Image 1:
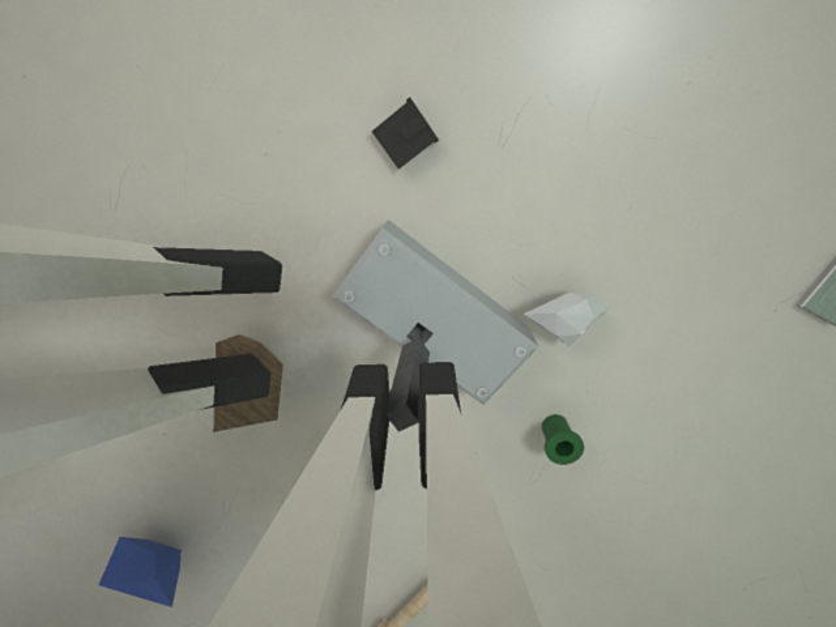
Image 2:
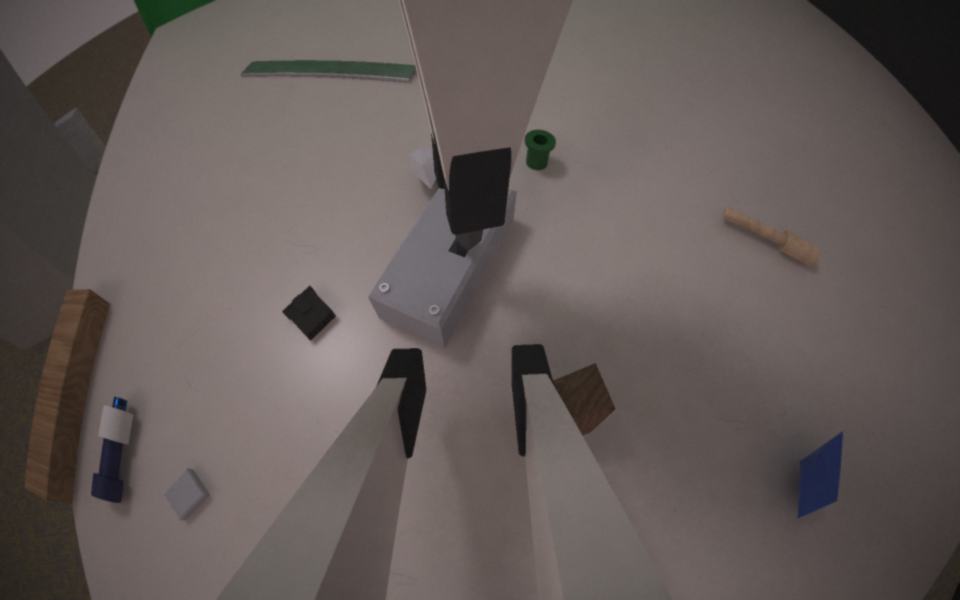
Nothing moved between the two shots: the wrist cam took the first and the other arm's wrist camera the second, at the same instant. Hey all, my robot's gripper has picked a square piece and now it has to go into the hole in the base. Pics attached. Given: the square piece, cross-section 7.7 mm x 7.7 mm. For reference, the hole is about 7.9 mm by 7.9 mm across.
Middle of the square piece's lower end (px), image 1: (416, 348)
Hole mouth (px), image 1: (419, 335)
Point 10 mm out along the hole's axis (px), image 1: (419, 345)
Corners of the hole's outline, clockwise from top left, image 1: (418, 321), (434, 333), (421, 348), (405, 336)
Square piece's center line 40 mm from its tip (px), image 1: (403, 410)
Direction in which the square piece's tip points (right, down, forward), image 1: [0.09, -0.40, 0.91]
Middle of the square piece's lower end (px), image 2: (468, 240)
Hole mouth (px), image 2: (460, 247)
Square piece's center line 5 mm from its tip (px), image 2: (469, 233)
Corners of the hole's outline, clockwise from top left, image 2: (456, 237), (472, 243), (464, 257), (447, 251)
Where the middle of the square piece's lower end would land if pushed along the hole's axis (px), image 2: (468, 248)
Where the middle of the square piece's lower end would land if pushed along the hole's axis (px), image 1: (416, 342)

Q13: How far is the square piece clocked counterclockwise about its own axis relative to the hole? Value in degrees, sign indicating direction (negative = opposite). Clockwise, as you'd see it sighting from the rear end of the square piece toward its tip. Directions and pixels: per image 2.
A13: -21

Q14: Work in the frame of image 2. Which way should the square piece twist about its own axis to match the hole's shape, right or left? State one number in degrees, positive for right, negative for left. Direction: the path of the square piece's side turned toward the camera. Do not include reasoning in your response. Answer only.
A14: 21

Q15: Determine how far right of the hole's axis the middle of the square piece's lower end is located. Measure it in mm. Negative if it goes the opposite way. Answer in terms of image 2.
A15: 3.4

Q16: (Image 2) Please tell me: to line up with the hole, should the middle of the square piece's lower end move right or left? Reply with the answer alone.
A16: Left

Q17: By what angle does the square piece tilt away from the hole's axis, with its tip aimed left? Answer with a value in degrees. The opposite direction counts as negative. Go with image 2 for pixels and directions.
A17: 4

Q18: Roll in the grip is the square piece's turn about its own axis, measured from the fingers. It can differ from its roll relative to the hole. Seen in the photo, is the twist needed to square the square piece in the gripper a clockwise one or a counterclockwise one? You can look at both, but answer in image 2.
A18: It's a clockwise twist.

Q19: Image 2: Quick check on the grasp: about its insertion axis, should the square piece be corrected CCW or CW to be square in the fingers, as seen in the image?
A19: CW
